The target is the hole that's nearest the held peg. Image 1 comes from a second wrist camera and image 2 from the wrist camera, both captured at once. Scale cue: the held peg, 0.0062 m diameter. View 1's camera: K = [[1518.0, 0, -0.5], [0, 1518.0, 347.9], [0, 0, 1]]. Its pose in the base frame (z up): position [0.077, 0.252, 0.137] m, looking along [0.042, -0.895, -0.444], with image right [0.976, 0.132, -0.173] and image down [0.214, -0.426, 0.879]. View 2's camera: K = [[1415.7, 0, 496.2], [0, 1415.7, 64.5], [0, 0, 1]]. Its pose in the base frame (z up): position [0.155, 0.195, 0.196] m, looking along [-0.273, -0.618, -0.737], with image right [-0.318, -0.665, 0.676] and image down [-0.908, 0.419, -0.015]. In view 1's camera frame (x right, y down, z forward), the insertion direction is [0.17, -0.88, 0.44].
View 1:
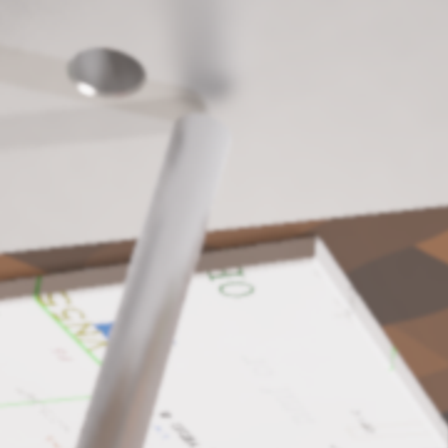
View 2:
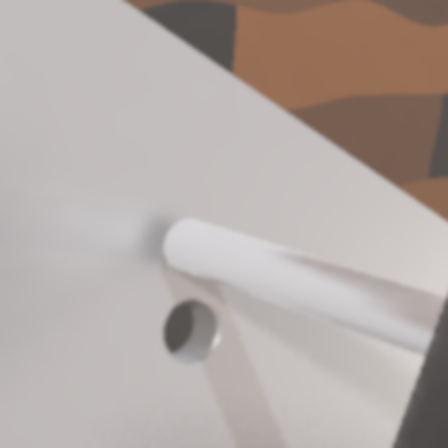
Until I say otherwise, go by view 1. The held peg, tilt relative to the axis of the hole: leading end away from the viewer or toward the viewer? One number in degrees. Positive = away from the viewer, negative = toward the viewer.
1
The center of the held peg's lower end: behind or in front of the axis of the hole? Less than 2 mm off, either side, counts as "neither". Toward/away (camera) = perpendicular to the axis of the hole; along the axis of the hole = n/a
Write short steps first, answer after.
View 1: leading end at [202, 133], hole at [106, 73]
View 2: leading end at [186, 244], hole at [192, 330]
Let g be the gap along the axis, d the offset away from view 1's camera, and s the offset to the right in view 1
s ≈ 10.7 mm
In view 1 it looks 4.4 mm out along the axis: 0.8 g + 0.6 d - 0.03 s = 4.4
In view 2 it looks -9.8 mm across the axis (down is positive): -0.78 d - 0.63 s = -9.8
Solving: g = 3.0 mm, d = 3.9 mm
=> behind
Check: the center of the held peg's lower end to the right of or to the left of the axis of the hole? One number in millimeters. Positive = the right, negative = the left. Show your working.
Leading end at [202, 133], hole at [106, 73]
Gap along the axis ≈ 2.8 mm
Pushed straight in, it lands at [205, 111]
Its miss has a component of 103.3 px to the right
Scale that way ≈ 9.65 px/mm
Offset = 103.3 / 9.65 = 10.7 mm
=> 10.7
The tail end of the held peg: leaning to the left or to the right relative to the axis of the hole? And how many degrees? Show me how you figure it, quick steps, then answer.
Leading end at [202, 133]
30 mm back along its center line: [129, 379]
If it were straight, that would be at [166, 390]
The difference has a component of 38.0 px to the left
At about 10.55 px/mm, that's 38.0 / 10.55 = 3.6 mm
Its tail end leans asin(3.6 / 30) = 7° that way, so its leading end points to the right
=> 7 degrees left
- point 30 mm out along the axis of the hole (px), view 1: [61, 327]
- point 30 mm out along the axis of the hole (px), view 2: [334, 364]
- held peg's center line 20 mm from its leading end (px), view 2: [285, 277]
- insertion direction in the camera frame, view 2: [-0.68, 0.02, 0.74]
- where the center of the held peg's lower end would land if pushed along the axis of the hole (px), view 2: [174, 242]
